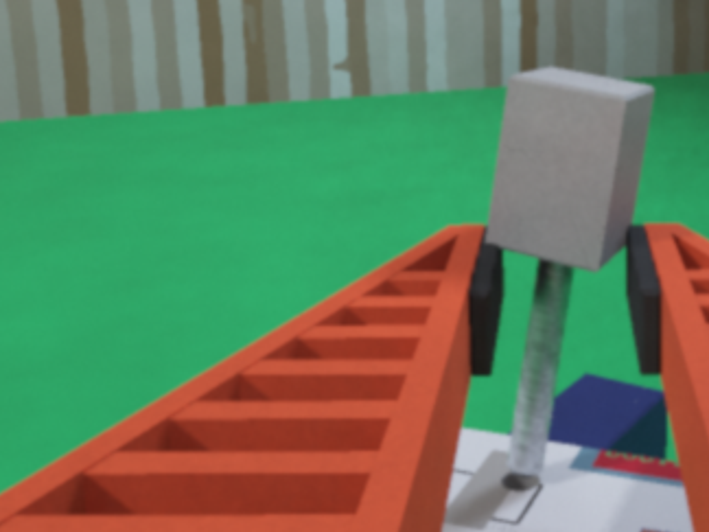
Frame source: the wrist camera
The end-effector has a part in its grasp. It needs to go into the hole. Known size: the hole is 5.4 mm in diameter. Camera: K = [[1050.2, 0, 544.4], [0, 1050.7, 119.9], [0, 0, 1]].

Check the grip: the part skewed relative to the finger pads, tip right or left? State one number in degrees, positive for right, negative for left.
-9
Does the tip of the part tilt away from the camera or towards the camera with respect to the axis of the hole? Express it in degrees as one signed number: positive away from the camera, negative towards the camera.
-1
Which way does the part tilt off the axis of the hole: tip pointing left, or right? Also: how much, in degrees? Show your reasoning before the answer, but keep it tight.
Tip at [524, 470]
50 mm back along its center line: [580, 108]
If it were straight, that would be at [517, 105]
The difference has a component of 63.0 px right
At about 7.92 px/mm, that's 63.0 / 7.92 = 8.0 mm
Its upper end leans asin(8.0 / 50) = 9° that way, so its tip points left
So: Left, 9 deg
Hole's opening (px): [520, 480]
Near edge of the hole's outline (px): [520, 491]
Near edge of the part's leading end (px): [524, 477]
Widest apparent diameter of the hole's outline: 40 px
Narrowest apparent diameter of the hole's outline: 21 px
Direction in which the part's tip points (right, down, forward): [-0.15, 0.97, 0.17]
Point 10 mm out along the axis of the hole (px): [519, 412]
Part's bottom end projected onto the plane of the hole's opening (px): [524, 483]
